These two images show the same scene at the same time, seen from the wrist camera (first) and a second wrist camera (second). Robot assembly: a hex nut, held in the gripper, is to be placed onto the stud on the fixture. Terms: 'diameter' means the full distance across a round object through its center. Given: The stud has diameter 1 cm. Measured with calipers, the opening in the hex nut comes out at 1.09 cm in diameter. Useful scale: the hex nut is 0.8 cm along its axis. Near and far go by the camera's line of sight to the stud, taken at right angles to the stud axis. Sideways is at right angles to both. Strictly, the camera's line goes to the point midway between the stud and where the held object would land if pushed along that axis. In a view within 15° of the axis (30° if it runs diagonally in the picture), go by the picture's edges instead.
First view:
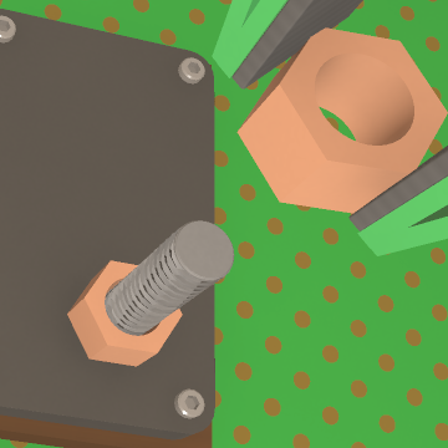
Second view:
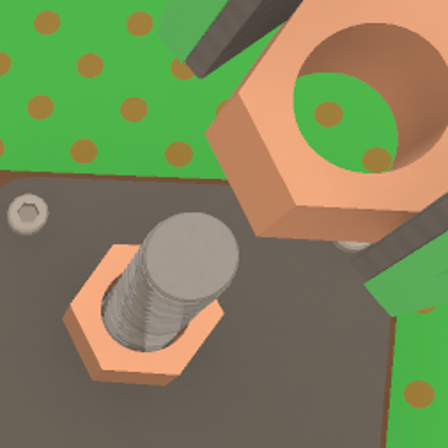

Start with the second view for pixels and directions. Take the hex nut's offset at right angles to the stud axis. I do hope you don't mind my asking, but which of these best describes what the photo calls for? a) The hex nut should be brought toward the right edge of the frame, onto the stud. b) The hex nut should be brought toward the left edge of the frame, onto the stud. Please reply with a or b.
b
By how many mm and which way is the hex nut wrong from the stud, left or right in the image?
3.5 mm right
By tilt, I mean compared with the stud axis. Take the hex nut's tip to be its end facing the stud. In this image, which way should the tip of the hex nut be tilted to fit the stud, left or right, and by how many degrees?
Right, 3 degrees
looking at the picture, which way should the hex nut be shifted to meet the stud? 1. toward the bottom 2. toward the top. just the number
1
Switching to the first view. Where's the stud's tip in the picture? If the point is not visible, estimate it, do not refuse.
[205, 249]
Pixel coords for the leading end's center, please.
[313, 146]
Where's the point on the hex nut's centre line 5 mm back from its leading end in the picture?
[342, 119]
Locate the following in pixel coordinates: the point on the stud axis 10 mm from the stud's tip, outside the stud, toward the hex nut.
[244, 217]
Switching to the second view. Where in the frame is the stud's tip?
[191, 256]
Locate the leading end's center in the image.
[324, 140]
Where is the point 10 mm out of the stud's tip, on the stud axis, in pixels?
[216, 227]
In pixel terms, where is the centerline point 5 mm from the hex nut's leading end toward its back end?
[351, 116]
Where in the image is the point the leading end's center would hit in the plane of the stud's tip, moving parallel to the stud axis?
[226, 245]
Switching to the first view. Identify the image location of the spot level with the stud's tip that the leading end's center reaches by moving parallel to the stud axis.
[184, 253]
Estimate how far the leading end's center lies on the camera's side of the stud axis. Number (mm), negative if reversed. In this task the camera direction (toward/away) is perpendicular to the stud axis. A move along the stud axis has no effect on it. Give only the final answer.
3.4
